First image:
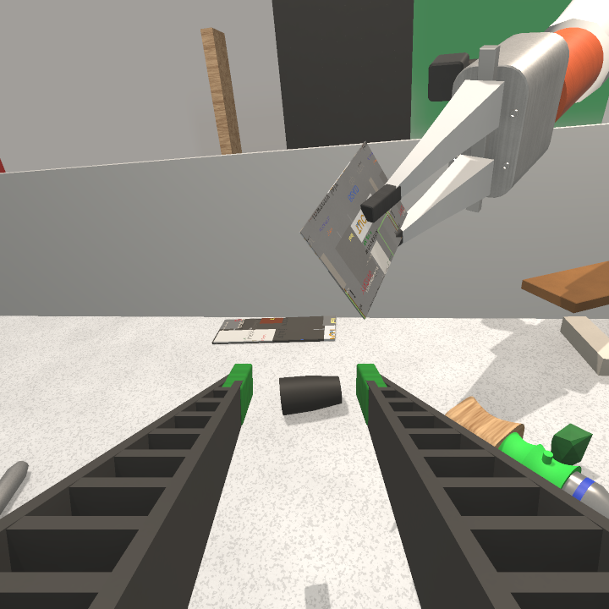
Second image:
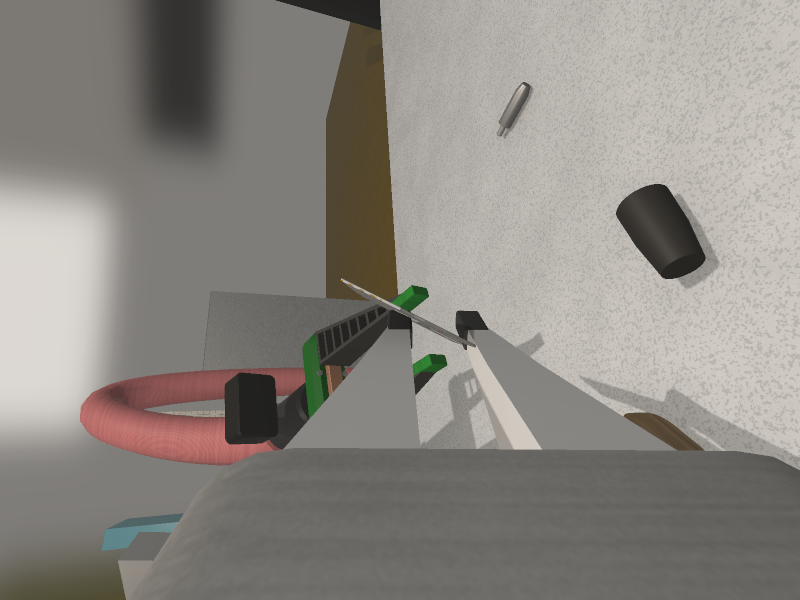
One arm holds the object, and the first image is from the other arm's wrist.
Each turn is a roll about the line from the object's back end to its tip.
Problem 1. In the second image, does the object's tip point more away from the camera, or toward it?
Away

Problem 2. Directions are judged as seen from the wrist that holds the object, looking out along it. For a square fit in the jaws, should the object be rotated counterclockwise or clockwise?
Counterclockwise

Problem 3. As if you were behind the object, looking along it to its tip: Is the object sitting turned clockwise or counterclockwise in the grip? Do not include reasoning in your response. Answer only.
Clockwise

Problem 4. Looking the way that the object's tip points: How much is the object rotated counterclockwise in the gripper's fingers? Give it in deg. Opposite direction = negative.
-26

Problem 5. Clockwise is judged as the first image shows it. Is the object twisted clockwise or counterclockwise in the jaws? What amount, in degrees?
26° counterclockwise
